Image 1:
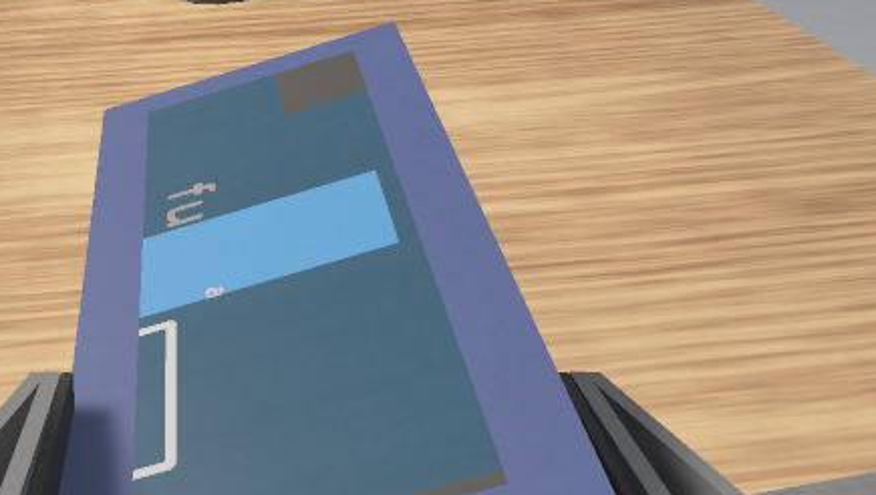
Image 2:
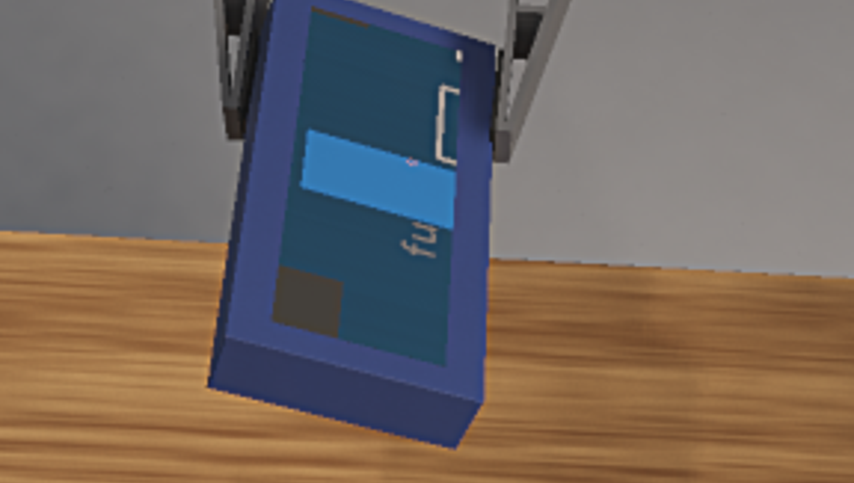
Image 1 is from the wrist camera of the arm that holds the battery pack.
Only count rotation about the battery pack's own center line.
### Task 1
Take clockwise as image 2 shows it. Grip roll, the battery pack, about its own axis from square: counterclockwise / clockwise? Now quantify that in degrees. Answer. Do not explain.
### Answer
17.4 degrees clockwise
